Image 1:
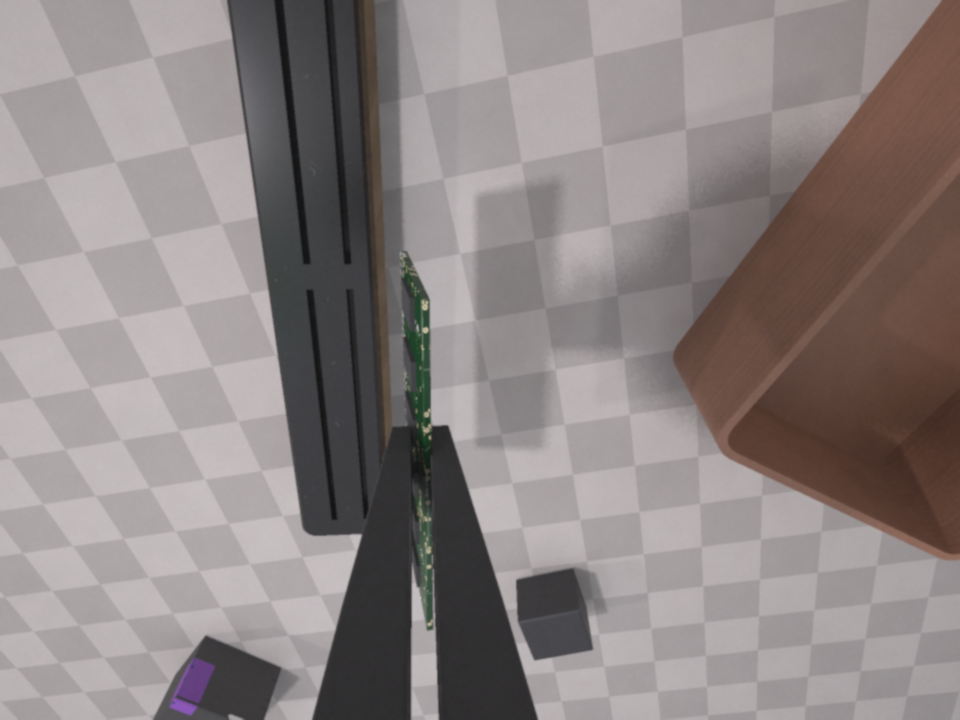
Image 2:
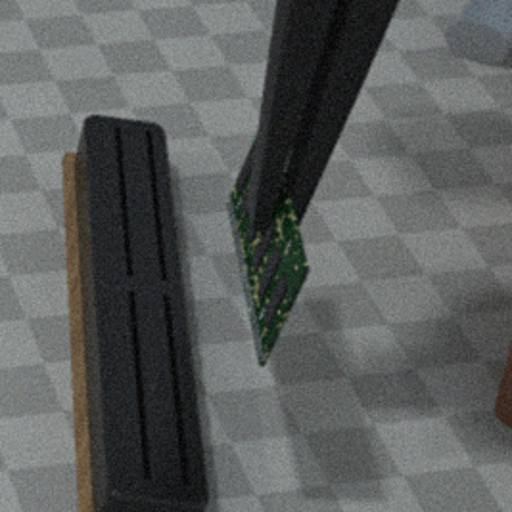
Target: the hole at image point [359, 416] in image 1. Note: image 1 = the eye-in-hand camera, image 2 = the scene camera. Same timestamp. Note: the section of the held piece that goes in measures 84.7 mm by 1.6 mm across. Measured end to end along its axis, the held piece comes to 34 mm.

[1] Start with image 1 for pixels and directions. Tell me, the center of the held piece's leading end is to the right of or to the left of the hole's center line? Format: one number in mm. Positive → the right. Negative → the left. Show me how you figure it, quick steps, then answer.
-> Leading end at (408, 410), hole at (359, 416)
Gap along the axis ≈ 26.4 mm
Pushed straight in, it lands at (408, 361)
Its miss has a component of 44.9 px to the right
Scale that way ≈ 3.32 px/mm
Offset = 44.9 / 3.32 = 13.5 mm
So: 13.5
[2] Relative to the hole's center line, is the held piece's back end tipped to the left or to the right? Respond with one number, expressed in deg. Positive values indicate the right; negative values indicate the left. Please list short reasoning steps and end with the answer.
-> Leading end at (408, 410)
30 mm back along its center line: (425, 478)
If it were straight, that would be at (406, 486)
The difference has a component of 17.9 px to the right
At about 4.61 px/mm, that's 17.9 / 4.61 = 3.9 mm
Its back end leans asin(3.9 / 30) = 7° that way, so its leading end points to the left
So: 7
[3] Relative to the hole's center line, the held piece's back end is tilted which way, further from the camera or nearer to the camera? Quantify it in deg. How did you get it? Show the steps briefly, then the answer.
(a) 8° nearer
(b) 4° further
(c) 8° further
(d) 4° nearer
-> Leading end at (408, 410)
30 mm back along its center line: (425, 478)
If it were straight, that would be at (406, 486)
The difference has a component of 8.1 px nearer to the camera
At about 3.61 px/mm, that's 8.1 / 3.61 = 2.2 mm
Its back end leans asin(2.2 / 30) = 4° that way, so its leading end points further from the camera
So: d
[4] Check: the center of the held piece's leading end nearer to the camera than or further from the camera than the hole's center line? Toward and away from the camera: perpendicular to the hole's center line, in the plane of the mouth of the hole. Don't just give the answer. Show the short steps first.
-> Image 1: leading end at (408, 410), hole at (359, 416)
Image 2: leading end at (243, 280), hole at (175, 384)
Let g be the gap along the axis, d the offset away from image 1's camera, and s the offset to the right in image 1
s ≈ 13.6 mm
In image 1 it looks -3.2 mm out along the axis: 0.56 g + 0.82 d - 0.05 s = -3.2
In image 2 it looks 34.8 mm out along the axis: 0.78 g - 0.62 d + 0.08 s = 34.8
Solving: g = 26.4 mm, d = -21.1 mm
So: Nearer
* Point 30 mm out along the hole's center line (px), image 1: (350, 479)
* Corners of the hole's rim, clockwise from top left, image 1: (346, 294), (353, 294), (369, 515), (363, 515)
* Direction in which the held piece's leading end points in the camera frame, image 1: [-0.23, -0.42, 0.88]
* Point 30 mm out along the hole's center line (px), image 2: (198, 305)
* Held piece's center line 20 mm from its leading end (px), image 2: (269, 225)
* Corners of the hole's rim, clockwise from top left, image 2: (163, 298), (169, 298), (189, 481), (182, 480)
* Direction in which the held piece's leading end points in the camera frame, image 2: [-0.29, 0.79, 0.54]
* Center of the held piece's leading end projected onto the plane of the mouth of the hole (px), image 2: (223, 349)
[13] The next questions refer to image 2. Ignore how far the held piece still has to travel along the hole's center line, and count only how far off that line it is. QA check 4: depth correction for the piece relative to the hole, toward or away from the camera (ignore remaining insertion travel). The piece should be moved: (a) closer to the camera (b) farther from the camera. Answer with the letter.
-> a
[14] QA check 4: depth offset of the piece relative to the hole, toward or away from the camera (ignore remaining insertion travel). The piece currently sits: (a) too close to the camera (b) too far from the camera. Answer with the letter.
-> b
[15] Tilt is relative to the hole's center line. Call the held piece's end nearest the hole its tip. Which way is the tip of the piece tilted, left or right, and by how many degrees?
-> Left, 7 degrees
